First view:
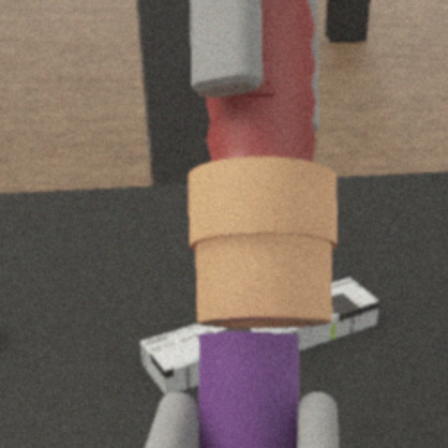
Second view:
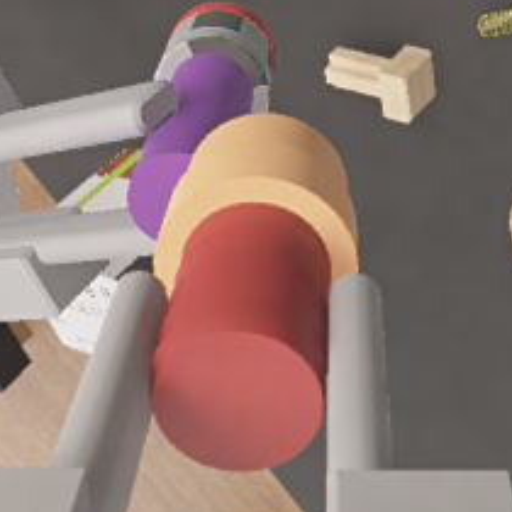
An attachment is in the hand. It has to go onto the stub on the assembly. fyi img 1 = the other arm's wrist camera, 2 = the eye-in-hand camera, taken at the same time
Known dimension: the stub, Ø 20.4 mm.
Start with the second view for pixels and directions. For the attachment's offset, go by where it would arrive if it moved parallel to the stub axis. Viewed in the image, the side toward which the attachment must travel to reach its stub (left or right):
Left
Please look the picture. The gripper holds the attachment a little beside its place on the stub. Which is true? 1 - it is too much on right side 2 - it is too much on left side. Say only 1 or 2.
1
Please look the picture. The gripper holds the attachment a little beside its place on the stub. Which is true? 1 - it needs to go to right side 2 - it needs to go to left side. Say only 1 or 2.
2
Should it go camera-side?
No.
